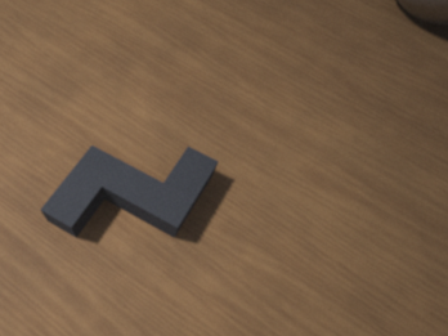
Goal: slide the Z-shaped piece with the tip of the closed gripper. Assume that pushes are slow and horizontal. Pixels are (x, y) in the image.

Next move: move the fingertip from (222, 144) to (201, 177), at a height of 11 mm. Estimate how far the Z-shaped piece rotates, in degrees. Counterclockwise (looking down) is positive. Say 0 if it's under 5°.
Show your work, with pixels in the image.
In the image, it goes mostly down.
The center of mass is at (133, 191).
The push's line passes right of the center of mass.
Pushing down, right of the center of mass, turns it clockwise.
Answer: -13
